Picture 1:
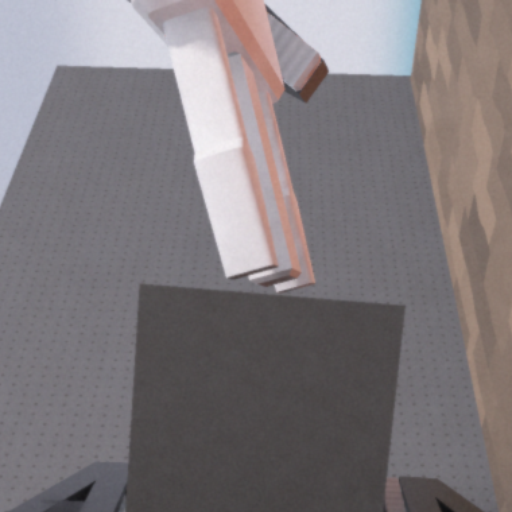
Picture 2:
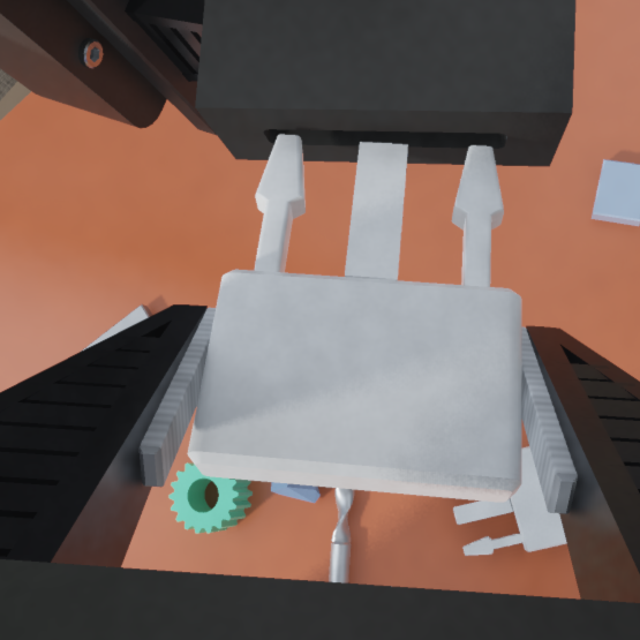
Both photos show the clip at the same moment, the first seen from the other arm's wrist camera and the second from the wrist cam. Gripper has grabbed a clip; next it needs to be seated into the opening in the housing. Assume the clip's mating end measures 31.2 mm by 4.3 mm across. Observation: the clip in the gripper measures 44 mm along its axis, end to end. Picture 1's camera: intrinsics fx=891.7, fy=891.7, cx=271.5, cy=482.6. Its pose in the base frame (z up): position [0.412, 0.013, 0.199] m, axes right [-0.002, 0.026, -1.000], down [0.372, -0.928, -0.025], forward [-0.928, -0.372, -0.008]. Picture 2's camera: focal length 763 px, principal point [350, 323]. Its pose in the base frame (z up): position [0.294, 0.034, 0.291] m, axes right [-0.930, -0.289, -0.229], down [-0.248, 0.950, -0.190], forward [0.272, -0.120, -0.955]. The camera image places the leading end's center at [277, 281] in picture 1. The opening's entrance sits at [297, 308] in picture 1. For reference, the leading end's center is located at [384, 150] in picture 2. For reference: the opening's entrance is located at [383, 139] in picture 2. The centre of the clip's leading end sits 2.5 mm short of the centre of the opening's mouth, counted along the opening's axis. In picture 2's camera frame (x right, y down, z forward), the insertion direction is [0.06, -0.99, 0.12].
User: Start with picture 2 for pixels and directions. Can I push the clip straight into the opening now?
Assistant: Not yet. Tilt the clip's back end 19° away from the viewer, pivoting on its leading end. Twist it 4° anticlockwise, as seen from its back end. Move the clip 2.3 mm away from the viewer. Then push it straight in.

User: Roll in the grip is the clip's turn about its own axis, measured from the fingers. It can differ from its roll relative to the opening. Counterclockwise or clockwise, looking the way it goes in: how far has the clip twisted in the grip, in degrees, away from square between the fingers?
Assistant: counterclockwise, 2 degrees

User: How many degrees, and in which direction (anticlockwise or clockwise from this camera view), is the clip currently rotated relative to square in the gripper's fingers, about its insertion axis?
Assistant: 2°, anticlockwise

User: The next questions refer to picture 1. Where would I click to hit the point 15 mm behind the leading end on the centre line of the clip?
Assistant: [239, 127]

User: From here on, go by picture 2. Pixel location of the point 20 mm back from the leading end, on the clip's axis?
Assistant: [371, 283]

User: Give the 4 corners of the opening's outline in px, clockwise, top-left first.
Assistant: [261, 129], [508, 133], [504, 148], [270, 144]

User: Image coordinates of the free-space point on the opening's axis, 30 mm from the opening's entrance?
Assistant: [370, 360]

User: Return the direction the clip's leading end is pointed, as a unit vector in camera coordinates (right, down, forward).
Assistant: [0.10, -0.89, 0.44]

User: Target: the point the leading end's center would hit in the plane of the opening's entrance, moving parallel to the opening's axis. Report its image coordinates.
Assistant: [385, 132]

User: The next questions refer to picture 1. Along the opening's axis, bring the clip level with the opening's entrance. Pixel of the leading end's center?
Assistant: [275, 306]

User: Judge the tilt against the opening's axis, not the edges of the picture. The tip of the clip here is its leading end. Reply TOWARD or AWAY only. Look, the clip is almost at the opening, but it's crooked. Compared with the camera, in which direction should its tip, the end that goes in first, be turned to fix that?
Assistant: AWAY

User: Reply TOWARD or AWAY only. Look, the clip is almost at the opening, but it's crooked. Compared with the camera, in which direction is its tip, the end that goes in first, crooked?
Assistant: TOWARD
